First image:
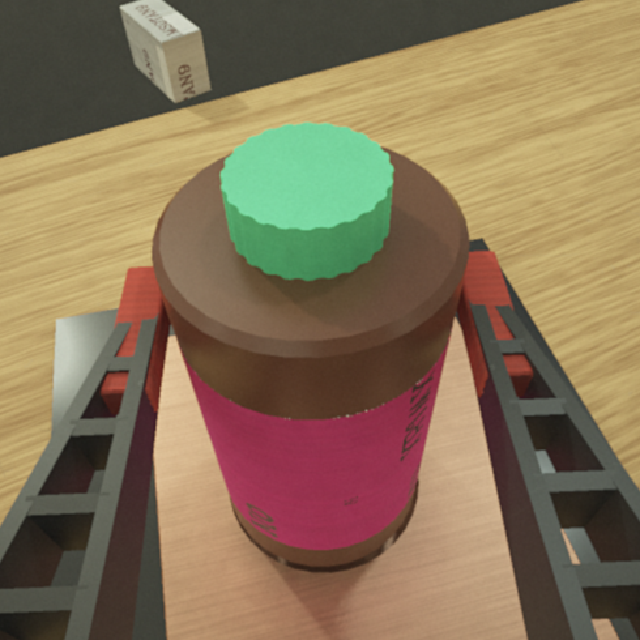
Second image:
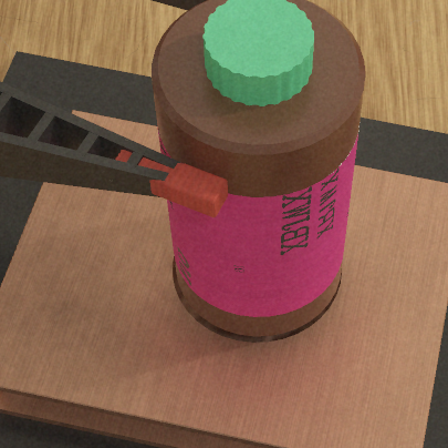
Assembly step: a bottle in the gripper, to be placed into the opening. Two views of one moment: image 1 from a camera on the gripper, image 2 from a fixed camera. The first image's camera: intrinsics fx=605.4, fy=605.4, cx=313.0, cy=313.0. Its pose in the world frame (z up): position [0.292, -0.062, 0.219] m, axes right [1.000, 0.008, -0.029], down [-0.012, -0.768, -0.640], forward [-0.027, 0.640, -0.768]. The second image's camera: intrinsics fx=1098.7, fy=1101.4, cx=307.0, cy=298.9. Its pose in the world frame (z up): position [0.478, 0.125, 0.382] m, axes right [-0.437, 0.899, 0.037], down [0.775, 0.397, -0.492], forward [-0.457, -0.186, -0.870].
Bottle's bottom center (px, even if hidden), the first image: (321, 472)
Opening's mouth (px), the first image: (323, 474)
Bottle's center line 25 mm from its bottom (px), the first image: (319, 436)
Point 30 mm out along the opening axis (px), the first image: (321, 429)
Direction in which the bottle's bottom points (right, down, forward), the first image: [0.03, 0.64, 0.77]
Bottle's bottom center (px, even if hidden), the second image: (259, 265)
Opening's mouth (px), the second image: (257, 266)
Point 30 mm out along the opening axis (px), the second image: (257, 222)
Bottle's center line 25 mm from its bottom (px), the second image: (259, 229)
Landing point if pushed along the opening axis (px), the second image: (259, 266)
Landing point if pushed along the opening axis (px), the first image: (321, 473)
